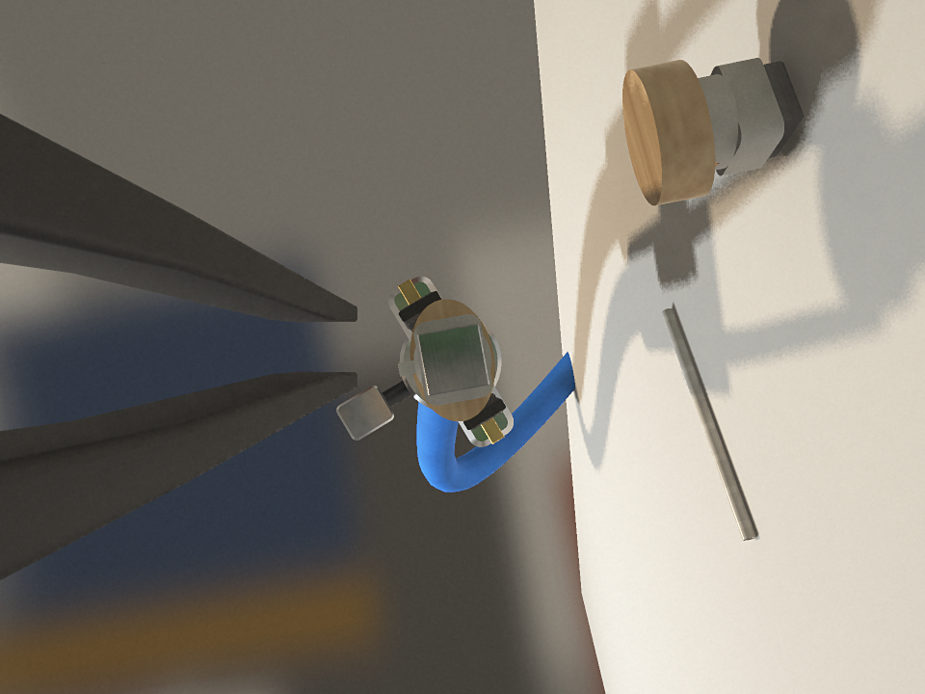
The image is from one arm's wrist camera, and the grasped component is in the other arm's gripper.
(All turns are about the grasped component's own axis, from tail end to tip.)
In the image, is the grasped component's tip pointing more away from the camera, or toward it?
toward

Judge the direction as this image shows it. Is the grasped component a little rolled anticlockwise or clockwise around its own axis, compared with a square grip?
clockwise
